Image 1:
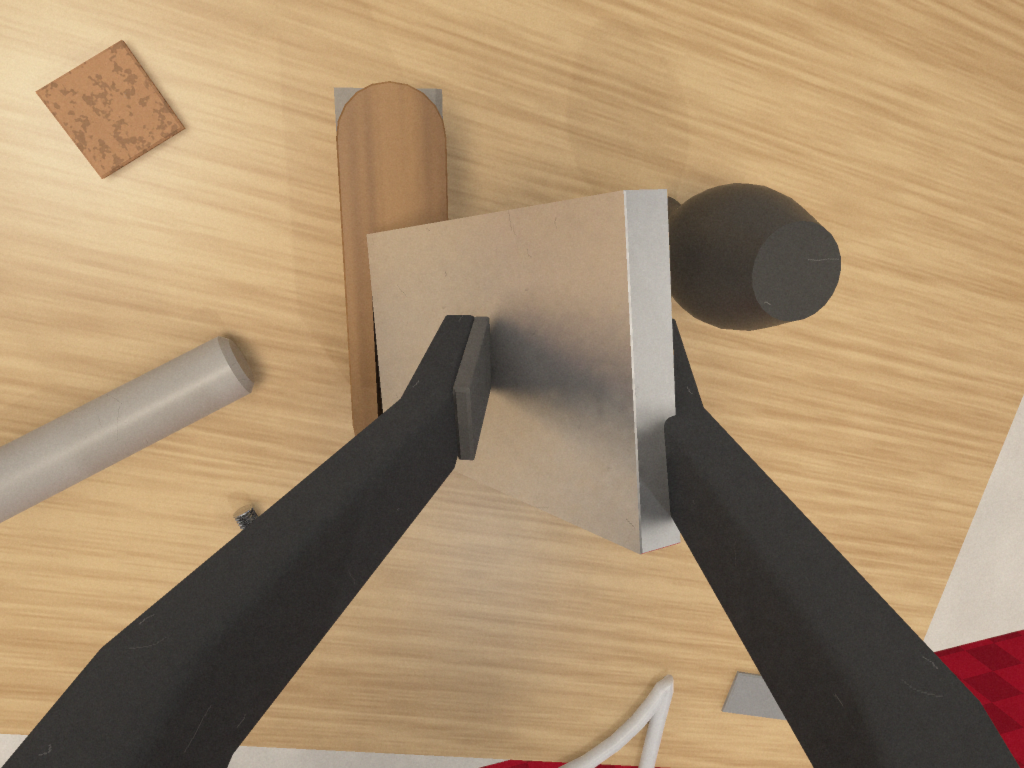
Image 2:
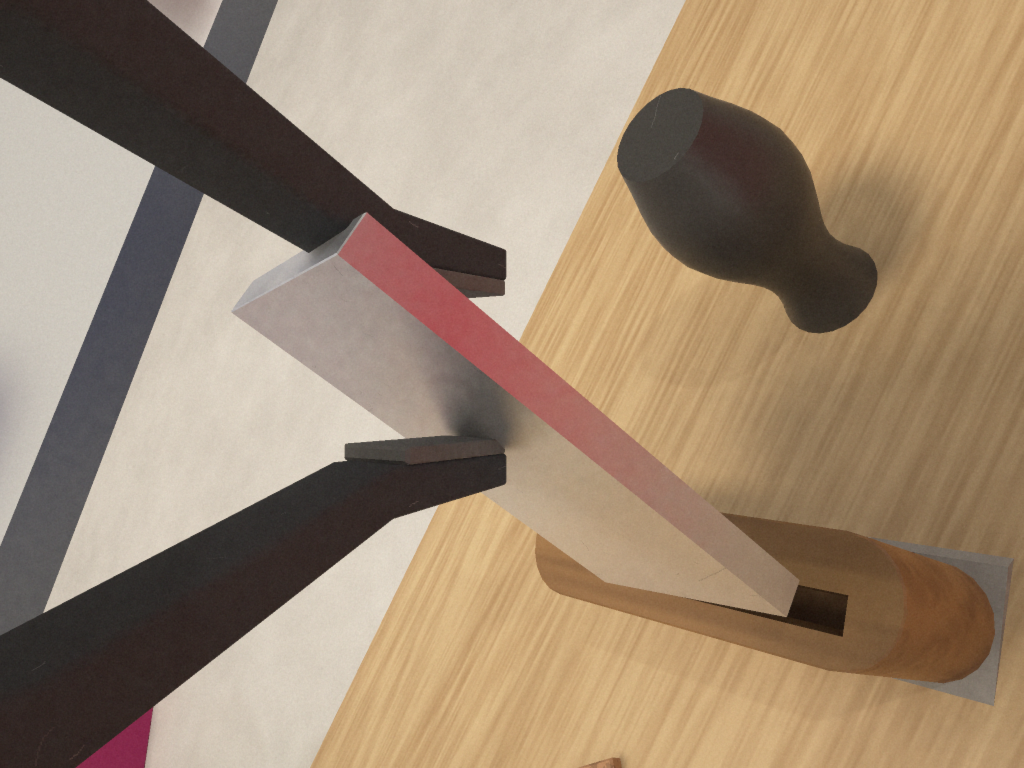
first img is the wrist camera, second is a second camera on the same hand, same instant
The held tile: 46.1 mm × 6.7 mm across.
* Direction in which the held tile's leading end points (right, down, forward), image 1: [-0.49, -0.10, 0.87]
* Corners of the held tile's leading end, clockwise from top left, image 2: x=618, y=554, x=800, y=580, x=787, y=617, x=606, y=582
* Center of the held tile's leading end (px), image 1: x=390, y=337
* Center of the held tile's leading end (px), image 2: x=692, y=581
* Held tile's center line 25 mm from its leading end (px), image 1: x=435, y=343
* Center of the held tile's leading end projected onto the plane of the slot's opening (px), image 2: x=721, y=587
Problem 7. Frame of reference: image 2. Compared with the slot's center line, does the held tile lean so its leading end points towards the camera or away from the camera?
Towards
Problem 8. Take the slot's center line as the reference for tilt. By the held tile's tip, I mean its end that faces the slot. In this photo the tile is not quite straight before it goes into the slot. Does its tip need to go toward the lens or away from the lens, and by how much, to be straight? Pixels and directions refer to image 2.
Away from the lens, 8°
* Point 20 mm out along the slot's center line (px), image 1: x=392, y=358
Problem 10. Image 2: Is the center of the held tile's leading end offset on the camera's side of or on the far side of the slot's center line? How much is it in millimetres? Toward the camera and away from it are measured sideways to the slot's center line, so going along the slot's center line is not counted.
2.3 mm to the far side
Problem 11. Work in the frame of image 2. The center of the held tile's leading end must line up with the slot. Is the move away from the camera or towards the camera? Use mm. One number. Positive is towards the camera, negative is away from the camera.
2.3
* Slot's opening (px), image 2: x=731, y=589
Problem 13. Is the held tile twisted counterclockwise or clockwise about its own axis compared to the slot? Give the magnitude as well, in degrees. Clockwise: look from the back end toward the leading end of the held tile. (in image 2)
1 deg counterclockwise
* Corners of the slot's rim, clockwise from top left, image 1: x=369, y=239, x=400, y=238, x=408, y=429, x=378, y=431
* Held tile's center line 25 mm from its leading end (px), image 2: x=605, y=514
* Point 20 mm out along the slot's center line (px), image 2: x=668, y=577
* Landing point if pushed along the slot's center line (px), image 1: x=388, y=328
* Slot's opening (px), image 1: x=389, y=337
